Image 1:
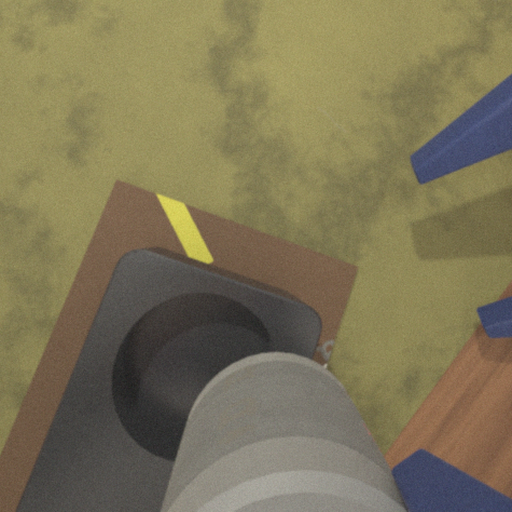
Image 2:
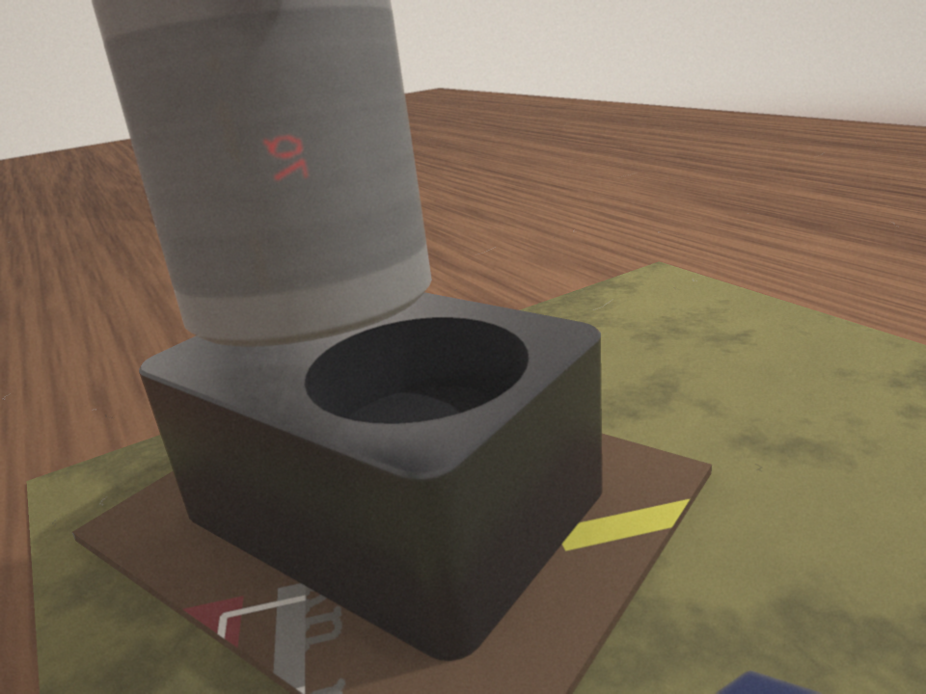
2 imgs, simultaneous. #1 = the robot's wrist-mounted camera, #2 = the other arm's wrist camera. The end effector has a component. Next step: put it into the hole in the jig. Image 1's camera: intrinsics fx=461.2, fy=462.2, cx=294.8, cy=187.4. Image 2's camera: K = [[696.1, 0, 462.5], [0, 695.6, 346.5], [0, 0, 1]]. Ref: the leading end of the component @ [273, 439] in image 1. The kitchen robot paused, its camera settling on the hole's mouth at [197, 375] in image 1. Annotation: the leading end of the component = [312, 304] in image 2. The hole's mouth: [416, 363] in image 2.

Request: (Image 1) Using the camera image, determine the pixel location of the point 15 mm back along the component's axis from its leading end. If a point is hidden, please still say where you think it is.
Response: [276, 468]
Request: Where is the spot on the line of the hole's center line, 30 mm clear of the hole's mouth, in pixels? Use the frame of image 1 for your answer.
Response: [194, 409]
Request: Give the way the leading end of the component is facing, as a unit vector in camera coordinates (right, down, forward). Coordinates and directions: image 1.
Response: [-0.10, 0.06, 0.99]
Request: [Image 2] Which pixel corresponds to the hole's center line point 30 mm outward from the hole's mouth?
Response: [399, 240]
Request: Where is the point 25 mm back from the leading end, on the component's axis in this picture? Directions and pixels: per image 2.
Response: [285, 177]
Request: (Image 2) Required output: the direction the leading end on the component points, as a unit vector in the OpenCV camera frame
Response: [0.12, 0.93, 0.36]
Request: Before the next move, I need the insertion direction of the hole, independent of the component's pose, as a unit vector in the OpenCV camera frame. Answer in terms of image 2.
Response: [0.10, 0.89, 0.44]
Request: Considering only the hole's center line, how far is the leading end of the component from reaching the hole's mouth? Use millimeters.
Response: 23.8 mm
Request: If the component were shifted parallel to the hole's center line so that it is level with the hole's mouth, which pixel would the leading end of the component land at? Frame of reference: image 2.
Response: [334, 407]
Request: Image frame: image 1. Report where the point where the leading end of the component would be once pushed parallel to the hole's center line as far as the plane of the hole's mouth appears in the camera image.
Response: [263, 408]
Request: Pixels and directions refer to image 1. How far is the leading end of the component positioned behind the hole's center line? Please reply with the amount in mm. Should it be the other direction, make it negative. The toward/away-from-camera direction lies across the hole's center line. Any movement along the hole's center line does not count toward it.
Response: 14.2
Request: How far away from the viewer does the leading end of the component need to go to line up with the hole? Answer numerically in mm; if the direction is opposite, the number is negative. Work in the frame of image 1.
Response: -14.2
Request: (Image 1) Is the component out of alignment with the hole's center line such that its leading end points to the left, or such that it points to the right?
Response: right
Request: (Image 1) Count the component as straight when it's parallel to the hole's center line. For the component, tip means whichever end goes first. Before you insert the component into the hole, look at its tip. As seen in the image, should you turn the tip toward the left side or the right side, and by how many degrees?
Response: The left side, 5 degrees
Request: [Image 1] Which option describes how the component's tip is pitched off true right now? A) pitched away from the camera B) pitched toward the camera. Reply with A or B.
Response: B
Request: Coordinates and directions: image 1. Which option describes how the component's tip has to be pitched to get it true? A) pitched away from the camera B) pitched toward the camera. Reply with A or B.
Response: A
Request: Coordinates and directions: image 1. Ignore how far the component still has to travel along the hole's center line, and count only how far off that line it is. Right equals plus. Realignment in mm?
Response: -19.4 mm
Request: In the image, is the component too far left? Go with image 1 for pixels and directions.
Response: No
